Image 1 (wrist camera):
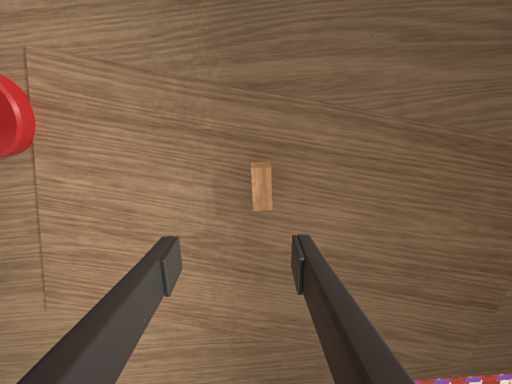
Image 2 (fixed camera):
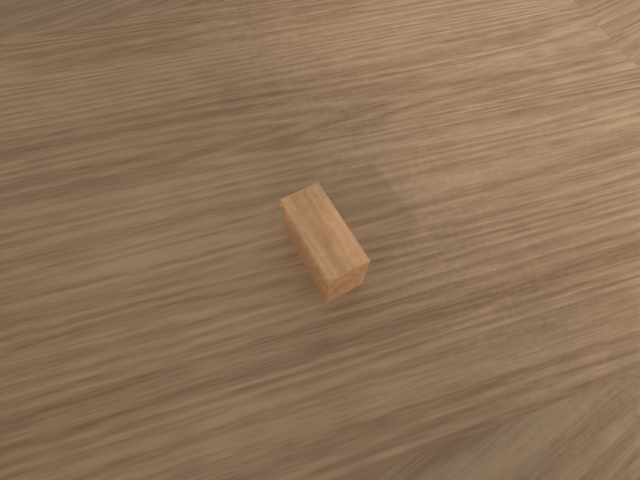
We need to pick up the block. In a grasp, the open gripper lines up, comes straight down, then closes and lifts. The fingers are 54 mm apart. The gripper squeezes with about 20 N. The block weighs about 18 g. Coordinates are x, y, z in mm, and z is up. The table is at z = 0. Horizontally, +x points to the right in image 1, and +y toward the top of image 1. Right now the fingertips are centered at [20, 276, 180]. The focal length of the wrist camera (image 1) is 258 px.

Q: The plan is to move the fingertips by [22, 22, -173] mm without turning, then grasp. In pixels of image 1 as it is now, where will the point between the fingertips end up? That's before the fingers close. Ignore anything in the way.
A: [266, 152]

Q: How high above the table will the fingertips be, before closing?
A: 7 mm

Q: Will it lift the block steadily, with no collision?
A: No
